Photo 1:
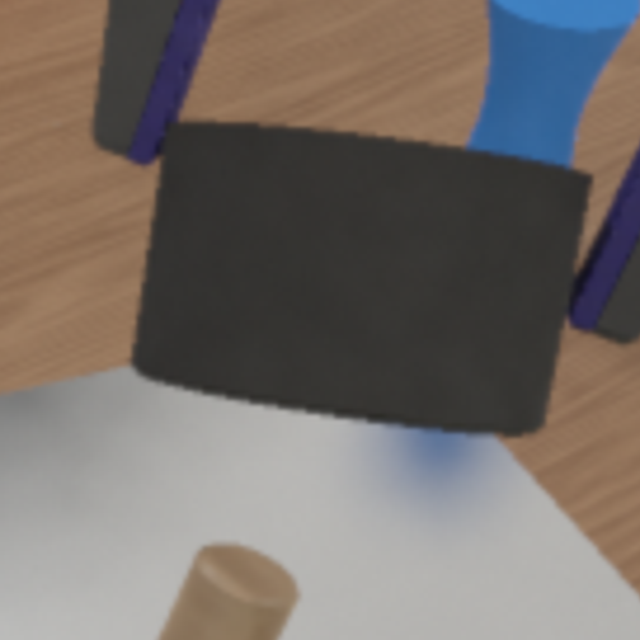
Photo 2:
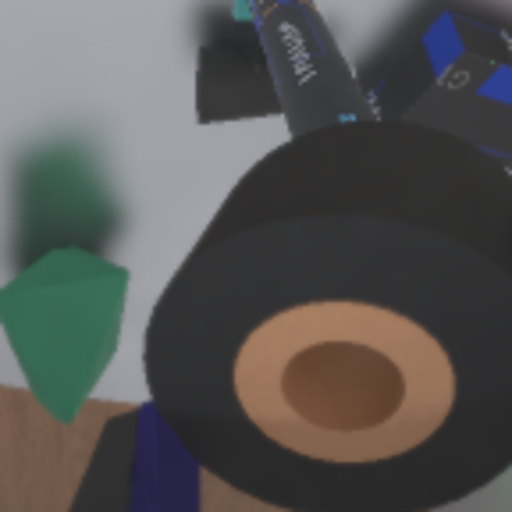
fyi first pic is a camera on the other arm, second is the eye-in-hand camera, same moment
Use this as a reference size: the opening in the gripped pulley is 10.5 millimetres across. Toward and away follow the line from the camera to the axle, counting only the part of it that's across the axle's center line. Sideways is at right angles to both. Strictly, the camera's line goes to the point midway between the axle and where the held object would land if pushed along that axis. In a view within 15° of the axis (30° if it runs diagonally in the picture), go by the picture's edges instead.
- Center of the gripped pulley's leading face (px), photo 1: [331, 401]
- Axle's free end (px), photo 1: [250, 569]
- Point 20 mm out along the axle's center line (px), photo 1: [350, 356]
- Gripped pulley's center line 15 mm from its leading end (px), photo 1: [361, 226]
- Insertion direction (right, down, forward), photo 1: [-0.31, 0.83, 0.47]
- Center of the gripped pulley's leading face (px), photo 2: [376, 266]
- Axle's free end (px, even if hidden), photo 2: [399, 284]
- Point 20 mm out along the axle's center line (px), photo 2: [443, 391]
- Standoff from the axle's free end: 11 mm
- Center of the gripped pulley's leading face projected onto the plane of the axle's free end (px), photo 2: [354, 211]
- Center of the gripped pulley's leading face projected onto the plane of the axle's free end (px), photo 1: [279, 510]

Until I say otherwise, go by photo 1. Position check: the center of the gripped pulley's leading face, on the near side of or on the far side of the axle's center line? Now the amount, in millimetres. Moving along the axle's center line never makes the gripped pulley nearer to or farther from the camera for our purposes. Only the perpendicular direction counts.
14 mm to the far side

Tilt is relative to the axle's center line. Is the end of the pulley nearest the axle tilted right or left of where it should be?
right

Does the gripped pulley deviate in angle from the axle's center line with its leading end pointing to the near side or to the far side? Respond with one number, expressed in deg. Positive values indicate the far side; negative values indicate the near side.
-14.9

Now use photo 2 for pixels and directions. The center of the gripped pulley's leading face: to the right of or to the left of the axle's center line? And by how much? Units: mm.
2 mm left

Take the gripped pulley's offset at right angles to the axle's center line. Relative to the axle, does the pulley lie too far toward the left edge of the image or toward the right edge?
It lies too far toward the left edge.
